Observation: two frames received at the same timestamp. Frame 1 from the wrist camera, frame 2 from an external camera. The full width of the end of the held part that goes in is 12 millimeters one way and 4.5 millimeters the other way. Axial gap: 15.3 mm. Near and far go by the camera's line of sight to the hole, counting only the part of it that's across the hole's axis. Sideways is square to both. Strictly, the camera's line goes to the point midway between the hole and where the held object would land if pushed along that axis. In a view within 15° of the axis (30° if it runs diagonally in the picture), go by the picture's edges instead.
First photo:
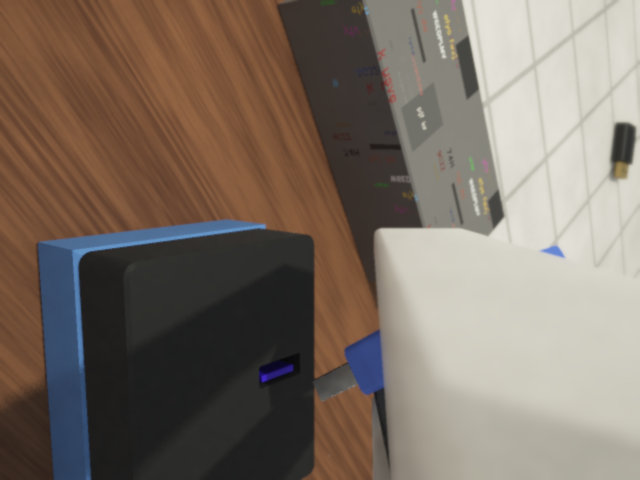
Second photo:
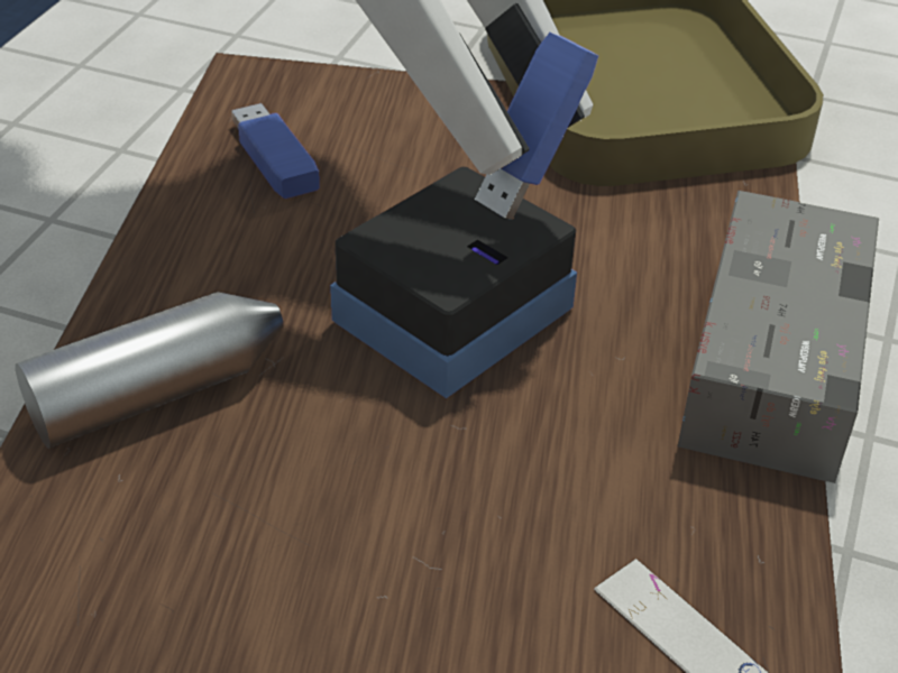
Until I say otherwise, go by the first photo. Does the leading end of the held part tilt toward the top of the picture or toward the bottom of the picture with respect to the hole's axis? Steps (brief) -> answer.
Leading end at (334, 383)
10 mm back along its center line: (368, 366)
If it were straight, that would be at (374, 396)
The difference has a component of 26.4 px toward the top of the picture
At about 5.24 px/mm, that's 26.4 / 5.24 = 5.0 mm
Its tail end leans asin(5.0 / 10) = 30° that way, so its leading end points toward the bottom of the picture
Answer: Down
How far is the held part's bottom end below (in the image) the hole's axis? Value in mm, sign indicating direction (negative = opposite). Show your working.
Leading end at (334, 383), hole at (280, 370)
Gap along the axis ≈ 15.3 mm
Pushed straight in, it lands at (282, 365)
Its miss has a component of 4.9 px toward the top of the picture
Scale that way ≈ 4.66 px/mm
Offset = 4.9 / 4.66 = 1.1 mm
Answer: -1.1
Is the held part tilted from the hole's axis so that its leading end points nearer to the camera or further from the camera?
Further
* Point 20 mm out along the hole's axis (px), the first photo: (351, 394)
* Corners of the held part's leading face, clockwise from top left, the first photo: (311, 380), (348, 365), (357, 385), (320, 402)
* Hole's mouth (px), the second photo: (487, 252)
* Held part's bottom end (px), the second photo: (493, 209)
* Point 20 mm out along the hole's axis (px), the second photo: (490, 197)
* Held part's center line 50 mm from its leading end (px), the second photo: (570, 50)
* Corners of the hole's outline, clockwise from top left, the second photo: (466, 246), (477, 239), (508, 257), (497, 265)
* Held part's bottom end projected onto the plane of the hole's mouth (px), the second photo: (490, 251)
